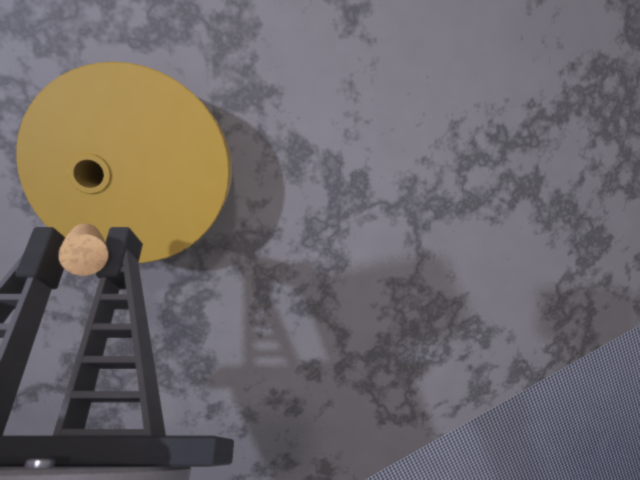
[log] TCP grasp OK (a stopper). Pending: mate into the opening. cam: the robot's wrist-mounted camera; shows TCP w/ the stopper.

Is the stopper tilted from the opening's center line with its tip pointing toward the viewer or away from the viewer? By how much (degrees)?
Away, 19 degrees

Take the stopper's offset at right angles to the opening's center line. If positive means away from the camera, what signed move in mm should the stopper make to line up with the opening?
+2.1 mm

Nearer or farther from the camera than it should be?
nearer
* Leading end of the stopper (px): (85, 236)
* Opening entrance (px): (88, 173)
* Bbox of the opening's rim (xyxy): [73, 159, 103, 187]
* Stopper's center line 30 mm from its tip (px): (84, 253)
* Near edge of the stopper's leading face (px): (99, 231)
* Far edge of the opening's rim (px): (74, 177)
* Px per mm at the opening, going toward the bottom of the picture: 2.6
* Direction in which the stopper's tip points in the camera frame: [-0.49, -0.17, 0.85]
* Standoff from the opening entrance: 30.2 mm
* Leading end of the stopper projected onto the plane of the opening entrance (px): (114, 222)
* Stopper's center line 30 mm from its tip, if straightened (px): (41, 257)
